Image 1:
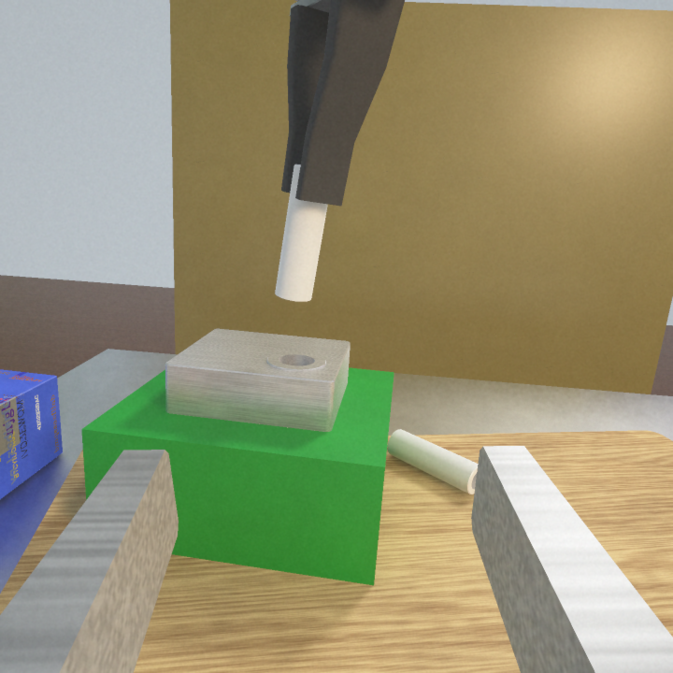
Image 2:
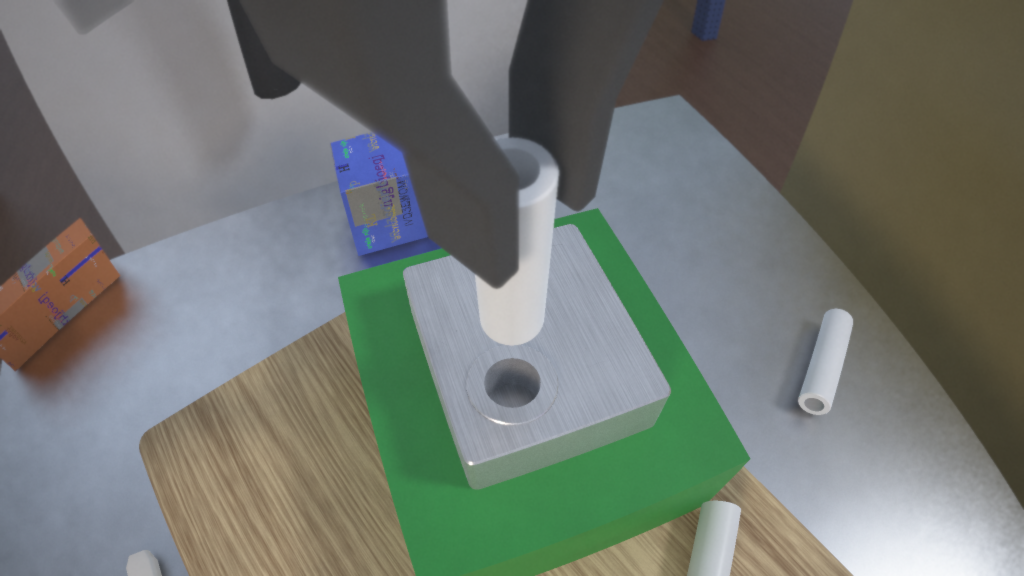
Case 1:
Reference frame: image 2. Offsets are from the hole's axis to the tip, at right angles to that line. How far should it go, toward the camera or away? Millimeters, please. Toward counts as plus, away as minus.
+3.8 mm
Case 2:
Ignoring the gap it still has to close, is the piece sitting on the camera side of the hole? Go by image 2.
No
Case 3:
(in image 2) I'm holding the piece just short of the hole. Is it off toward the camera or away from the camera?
It's off away from the camera.
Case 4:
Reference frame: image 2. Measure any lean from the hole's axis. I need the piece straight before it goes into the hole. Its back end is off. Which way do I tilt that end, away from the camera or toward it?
Away from the camera.
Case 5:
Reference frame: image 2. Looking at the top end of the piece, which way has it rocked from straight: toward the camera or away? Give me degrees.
Toward the camera, 8°
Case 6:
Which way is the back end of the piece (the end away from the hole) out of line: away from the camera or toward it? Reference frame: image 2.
Toward it
